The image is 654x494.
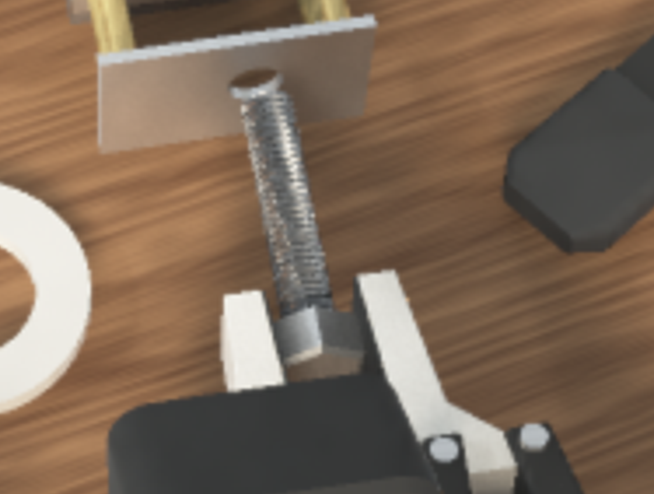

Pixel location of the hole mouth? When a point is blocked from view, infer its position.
[255, 84]
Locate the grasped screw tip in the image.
[267, 104]
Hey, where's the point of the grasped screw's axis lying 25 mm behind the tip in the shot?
[289, 218]
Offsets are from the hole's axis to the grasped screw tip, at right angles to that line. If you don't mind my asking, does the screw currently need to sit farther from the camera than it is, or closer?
farther
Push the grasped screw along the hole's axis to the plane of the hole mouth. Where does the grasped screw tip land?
[259, 73]
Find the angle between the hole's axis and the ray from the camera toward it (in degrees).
58
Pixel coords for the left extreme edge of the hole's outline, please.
[228, 90]
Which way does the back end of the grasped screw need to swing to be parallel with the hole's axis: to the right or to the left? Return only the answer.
right
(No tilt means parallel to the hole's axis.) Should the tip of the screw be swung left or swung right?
It should be swung left.
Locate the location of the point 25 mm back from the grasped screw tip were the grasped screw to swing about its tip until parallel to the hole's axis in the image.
[295, 219]
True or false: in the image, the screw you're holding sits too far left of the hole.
False
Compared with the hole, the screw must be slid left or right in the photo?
Left
